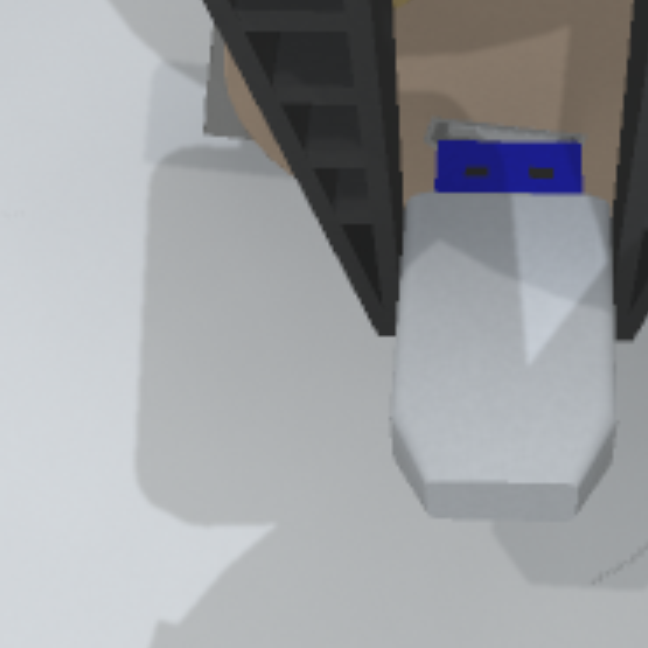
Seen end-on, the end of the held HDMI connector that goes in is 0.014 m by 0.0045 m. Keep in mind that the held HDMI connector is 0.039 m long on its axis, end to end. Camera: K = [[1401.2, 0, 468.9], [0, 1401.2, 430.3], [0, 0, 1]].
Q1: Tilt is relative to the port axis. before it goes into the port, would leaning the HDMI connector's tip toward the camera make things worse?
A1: no
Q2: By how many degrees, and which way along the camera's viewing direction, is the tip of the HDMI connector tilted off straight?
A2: 11° away from the camera
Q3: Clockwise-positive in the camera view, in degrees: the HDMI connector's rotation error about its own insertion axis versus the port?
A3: -14°
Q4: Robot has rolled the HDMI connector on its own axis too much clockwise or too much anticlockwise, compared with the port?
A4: anticlockwise
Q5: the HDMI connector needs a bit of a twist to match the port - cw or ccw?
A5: cw
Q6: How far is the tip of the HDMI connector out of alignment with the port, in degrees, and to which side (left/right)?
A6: 3 degrees, right
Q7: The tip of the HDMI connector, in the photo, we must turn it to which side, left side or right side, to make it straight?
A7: left
